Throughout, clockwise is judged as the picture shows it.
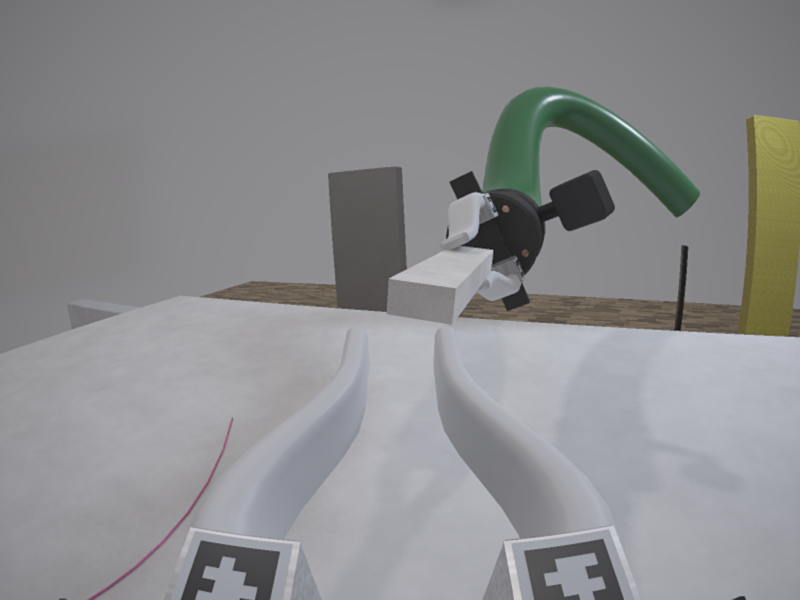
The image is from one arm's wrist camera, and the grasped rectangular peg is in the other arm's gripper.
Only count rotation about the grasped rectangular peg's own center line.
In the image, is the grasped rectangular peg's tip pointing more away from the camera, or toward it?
Toward
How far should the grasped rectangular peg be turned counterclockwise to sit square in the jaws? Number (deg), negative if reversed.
30.1
